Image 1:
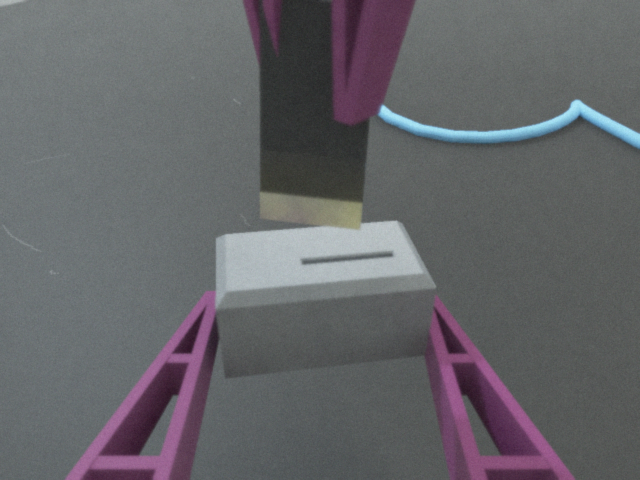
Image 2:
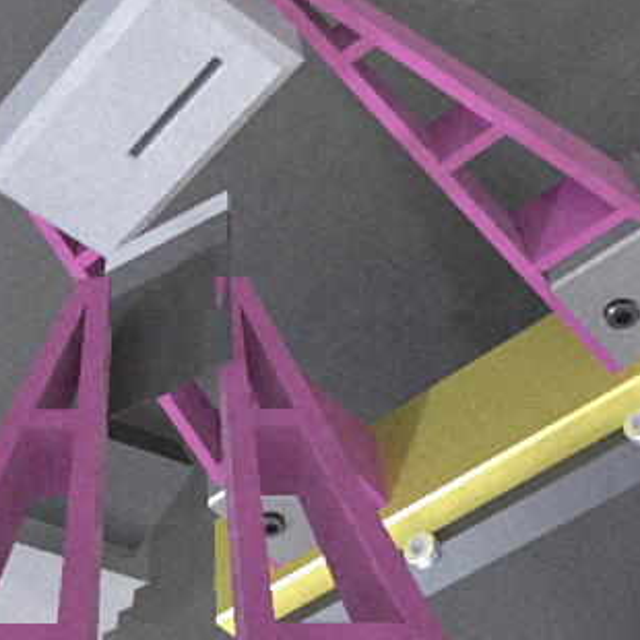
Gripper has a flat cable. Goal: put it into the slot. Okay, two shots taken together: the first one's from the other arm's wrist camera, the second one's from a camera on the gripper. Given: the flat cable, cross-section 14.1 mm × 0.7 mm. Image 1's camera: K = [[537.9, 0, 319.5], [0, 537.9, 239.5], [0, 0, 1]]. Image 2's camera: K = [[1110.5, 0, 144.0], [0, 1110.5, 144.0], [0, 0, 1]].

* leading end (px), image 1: (310, 223)
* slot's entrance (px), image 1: (348, 257)
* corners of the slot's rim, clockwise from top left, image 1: (302, 259), (392, 251), (394, 255), (303, 263)
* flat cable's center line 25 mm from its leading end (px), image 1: (317, 31)
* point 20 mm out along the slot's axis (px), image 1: (353, 138)
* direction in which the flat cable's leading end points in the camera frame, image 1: [-0.04, 0.89, 0.45]
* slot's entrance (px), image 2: (175, 110)
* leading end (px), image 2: (168, 225)
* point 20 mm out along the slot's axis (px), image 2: (178, 218)
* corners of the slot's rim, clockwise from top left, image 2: (215, 57), (224, 64), (137, 160), (128, 154)
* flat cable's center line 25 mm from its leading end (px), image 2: (154, 372)
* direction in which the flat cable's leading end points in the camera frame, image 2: [0.06, -0.40, 0.91]
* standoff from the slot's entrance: 9.6 mm
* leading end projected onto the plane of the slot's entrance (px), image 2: (167, 174)
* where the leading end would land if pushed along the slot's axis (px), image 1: (310, 277)
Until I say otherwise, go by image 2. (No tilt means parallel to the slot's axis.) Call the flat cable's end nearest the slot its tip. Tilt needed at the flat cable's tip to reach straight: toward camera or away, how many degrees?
Toward, 7°
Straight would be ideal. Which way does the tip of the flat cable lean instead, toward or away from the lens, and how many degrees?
Away from the lens, 7°
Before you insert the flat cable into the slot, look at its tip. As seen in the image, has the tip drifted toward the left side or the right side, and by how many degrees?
The right side, 3 degrees
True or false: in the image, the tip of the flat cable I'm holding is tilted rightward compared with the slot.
True
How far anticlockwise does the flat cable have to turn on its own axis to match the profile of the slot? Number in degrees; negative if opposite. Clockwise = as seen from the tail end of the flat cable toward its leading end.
19
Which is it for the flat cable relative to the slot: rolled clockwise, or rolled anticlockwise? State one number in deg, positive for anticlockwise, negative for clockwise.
-19
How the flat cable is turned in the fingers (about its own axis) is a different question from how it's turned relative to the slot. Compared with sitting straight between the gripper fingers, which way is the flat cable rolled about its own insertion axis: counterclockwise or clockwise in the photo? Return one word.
counterclockwise
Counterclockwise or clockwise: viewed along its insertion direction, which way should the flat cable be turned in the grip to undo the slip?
It should be turned clockwise in the grip.
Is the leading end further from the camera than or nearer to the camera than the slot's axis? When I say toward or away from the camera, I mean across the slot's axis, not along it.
further
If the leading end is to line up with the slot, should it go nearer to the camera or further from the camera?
nearer
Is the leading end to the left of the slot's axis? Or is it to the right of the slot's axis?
left
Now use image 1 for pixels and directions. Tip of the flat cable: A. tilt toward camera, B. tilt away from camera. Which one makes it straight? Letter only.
B
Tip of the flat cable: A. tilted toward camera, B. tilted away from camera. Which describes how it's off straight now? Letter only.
A
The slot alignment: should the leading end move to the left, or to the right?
right
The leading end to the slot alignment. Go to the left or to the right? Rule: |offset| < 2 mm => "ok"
right
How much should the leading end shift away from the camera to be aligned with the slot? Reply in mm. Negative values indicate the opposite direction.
5.4
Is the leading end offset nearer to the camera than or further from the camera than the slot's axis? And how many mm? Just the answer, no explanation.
nearer, 5.4 mm
